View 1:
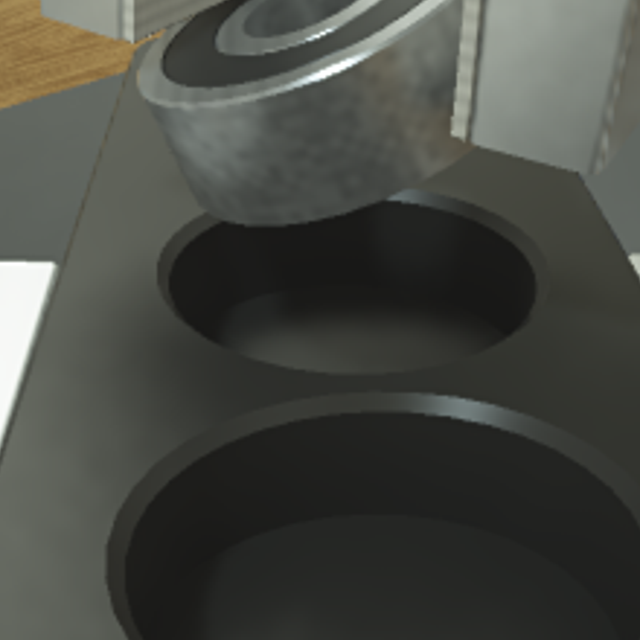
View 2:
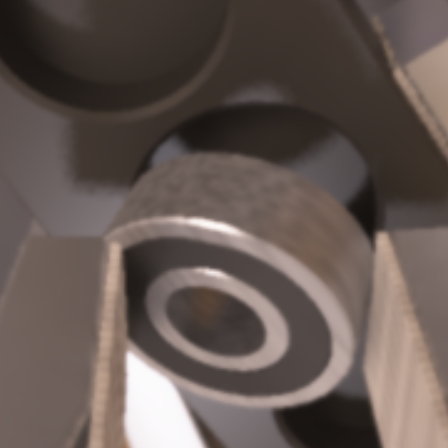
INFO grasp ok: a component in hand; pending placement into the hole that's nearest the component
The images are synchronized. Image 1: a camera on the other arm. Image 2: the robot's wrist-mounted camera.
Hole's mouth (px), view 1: (353,265)
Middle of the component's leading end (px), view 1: (359,113)
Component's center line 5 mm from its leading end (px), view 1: (336,60)
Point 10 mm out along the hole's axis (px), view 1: (356,153)
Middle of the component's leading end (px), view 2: (247,254)
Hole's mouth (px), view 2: (256,219)
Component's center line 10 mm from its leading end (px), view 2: (216,320)
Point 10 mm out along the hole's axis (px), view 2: (256,261)
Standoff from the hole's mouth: 12 mm
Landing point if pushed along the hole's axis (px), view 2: (247,202)
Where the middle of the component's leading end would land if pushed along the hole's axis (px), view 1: (356,250)

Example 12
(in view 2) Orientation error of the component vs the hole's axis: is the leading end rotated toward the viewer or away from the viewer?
Toward

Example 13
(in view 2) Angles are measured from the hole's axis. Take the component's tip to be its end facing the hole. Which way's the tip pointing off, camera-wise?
Toward the camera.

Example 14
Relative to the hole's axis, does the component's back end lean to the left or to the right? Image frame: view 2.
Left

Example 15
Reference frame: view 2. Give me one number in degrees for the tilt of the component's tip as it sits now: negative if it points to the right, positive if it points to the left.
-18°

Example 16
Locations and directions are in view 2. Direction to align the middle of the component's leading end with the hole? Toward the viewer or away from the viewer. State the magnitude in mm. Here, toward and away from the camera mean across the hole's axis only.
Away, 2 mm

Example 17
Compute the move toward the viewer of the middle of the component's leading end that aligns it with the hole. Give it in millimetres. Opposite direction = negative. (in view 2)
-2

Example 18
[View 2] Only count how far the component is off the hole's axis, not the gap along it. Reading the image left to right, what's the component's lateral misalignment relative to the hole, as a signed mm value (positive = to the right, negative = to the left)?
-1 mm

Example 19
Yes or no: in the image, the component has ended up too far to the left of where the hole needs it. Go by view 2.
Yes

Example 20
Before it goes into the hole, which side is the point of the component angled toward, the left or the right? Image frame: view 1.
It's angled toward the right.

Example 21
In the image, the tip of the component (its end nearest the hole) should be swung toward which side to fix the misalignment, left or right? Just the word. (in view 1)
left
